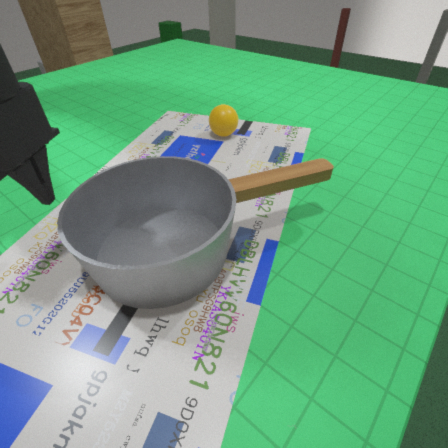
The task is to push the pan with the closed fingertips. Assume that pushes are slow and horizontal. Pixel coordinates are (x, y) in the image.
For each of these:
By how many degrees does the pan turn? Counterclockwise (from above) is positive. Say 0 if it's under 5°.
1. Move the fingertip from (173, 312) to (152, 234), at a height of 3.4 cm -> -9
